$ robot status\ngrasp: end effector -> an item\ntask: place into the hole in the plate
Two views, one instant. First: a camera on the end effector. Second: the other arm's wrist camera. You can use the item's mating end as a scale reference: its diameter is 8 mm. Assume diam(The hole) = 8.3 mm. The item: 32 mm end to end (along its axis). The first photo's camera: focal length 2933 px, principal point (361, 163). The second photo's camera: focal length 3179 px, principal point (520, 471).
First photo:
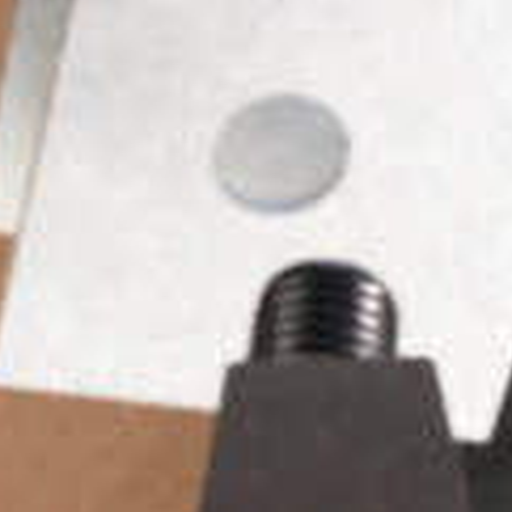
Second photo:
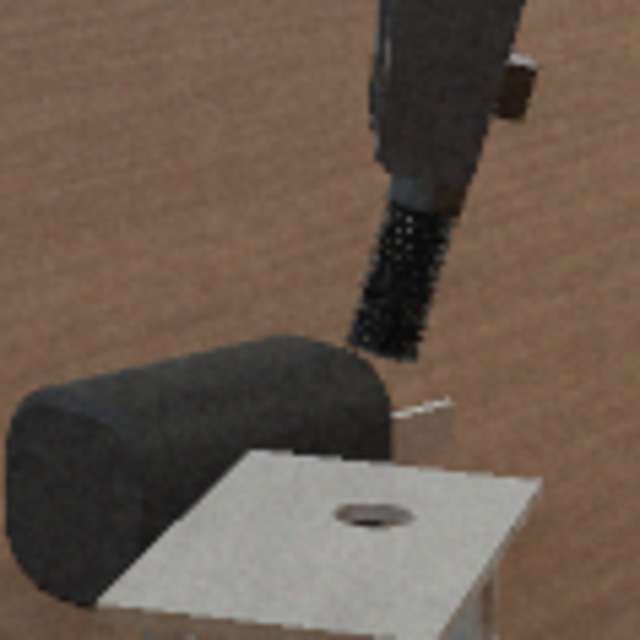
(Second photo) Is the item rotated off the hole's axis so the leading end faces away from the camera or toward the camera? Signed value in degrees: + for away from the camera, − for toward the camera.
-6

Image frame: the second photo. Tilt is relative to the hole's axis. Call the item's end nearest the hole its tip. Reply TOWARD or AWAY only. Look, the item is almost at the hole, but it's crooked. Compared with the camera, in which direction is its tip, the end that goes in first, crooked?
TOWARD

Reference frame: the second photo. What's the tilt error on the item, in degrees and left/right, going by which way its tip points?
14° left

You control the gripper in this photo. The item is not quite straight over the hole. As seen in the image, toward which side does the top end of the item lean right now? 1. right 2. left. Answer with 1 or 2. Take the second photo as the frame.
1
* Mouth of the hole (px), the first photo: (281, 155)
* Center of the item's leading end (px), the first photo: (327, 312)
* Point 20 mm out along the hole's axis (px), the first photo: (335, 345)
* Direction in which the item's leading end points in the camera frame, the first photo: [0.07, -0.58, 0.81]
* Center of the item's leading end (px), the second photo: (380, 352)
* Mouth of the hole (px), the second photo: (373, 515)
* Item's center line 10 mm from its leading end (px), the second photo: (408, 255)
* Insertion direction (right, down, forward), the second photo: [-0.06, 0.96, 0.28]
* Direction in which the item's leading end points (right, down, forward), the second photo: [-0.28, 0.94, 0.17]
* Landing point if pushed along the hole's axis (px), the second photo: (373, 515)
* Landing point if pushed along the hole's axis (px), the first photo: (282, 154)

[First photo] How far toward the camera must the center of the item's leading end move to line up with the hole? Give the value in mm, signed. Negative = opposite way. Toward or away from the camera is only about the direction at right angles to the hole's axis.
-0.1
